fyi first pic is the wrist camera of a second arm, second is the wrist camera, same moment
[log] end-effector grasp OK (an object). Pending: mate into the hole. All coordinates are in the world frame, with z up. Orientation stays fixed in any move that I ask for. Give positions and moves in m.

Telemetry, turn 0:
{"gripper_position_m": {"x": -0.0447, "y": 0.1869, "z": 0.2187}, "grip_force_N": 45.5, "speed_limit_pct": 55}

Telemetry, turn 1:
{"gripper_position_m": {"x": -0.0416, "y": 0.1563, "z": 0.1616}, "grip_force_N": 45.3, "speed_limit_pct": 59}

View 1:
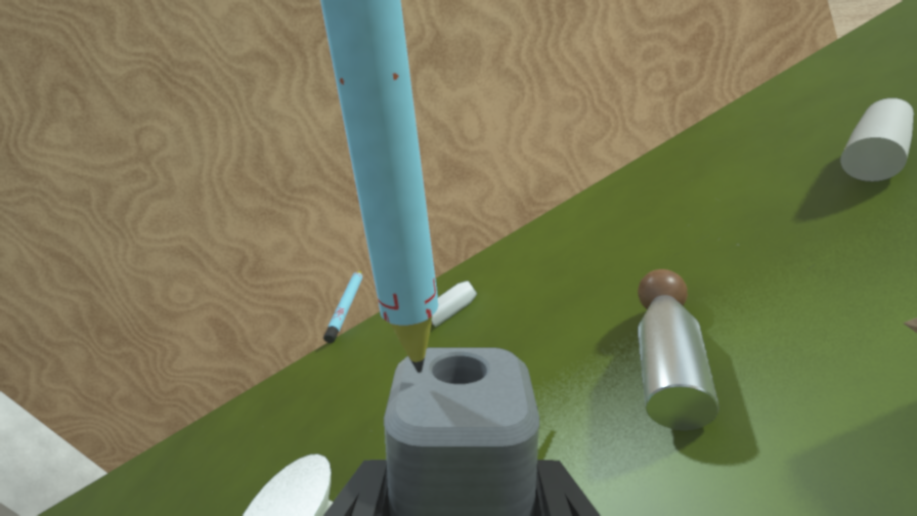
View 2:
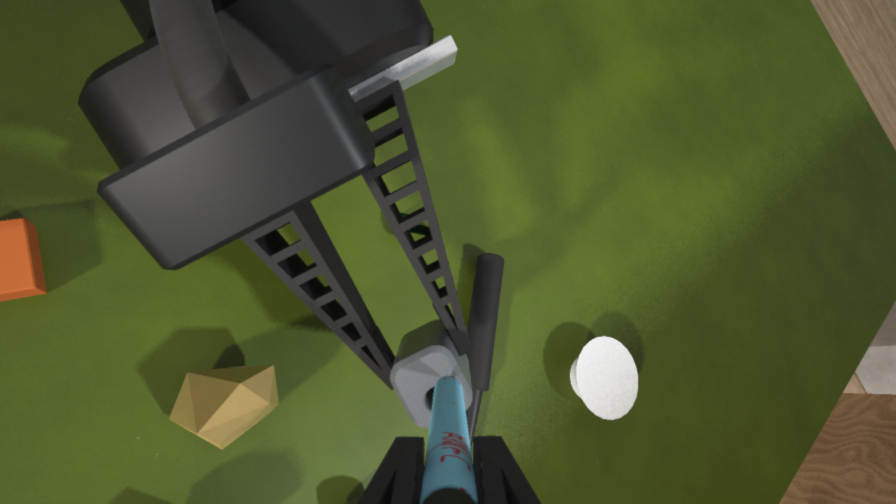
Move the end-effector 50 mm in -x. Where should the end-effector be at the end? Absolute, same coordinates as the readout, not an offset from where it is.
{"x": -0.0916, "y": 0.1563, "z": 0.1616}
